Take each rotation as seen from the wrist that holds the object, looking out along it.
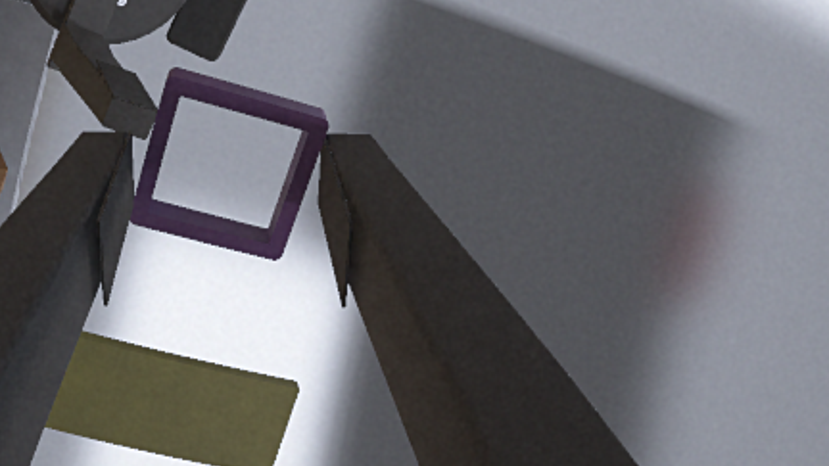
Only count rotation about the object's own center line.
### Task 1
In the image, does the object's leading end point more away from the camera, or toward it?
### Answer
away

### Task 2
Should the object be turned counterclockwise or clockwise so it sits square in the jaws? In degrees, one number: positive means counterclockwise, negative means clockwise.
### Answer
16

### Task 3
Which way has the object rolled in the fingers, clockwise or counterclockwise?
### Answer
clockwise
